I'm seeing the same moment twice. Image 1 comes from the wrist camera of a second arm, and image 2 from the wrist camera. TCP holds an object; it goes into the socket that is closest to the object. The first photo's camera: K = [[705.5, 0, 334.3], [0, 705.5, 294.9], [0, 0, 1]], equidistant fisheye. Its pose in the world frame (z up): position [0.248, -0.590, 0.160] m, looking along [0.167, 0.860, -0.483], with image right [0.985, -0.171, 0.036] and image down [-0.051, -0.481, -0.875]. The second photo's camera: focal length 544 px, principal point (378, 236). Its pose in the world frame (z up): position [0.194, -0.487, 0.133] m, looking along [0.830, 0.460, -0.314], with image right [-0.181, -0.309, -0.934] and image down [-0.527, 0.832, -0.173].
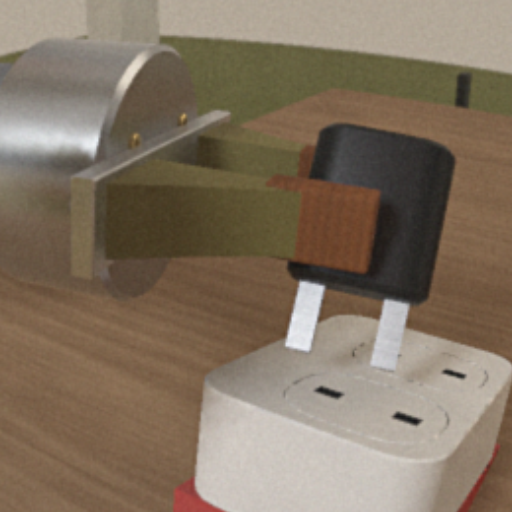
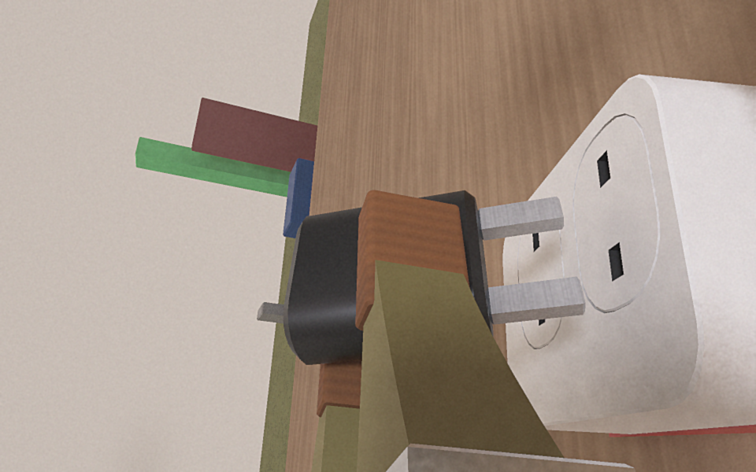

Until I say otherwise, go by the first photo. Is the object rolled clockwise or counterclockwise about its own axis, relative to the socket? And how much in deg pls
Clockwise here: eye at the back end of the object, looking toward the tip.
18° counterclockwise
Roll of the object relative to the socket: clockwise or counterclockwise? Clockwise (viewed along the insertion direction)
Counterclockwise
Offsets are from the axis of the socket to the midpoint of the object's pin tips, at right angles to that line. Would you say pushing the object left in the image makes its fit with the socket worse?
Yes
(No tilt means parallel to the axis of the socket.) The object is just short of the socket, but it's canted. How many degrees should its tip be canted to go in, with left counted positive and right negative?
-2°
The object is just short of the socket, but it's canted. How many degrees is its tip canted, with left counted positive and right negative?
+2°
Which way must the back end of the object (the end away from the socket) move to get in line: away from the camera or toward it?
Toward it
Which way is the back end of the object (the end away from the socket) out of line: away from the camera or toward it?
Away from the camera
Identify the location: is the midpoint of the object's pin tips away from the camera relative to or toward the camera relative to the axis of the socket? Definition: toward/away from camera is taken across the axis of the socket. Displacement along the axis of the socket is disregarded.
Away
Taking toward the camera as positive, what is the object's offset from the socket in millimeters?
-3.1 mm
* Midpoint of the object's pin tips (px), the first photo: (339, 360)
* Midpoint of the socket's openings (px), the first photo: (367, 405)
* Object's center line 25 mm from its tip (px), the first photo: (361, 265)
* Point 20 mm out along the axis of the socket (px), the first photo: (381, 331)
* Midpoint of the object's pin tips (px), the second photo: (571, 251)
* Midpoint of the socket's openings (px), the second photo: (609, 213)
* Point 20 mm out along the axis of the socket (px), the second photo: (518, 206)
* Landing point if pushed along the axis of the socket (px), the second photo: (615, 254)
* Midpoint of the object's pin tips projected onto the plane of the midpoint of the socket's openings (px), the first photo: (333, 394)
